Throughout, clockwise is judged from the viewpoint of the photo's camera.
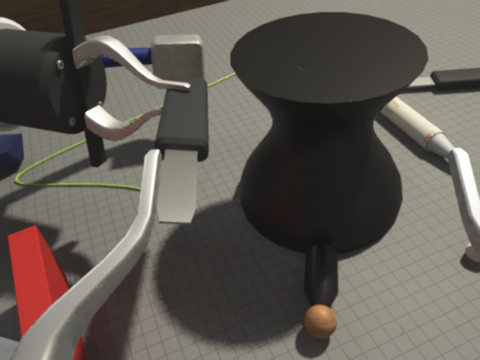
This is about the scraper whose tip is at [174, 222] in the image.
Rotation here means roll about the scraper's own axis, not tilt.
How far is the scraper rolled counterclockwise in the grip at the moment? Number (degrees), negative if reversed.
-6

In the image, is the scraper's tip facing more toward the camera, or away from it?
toward
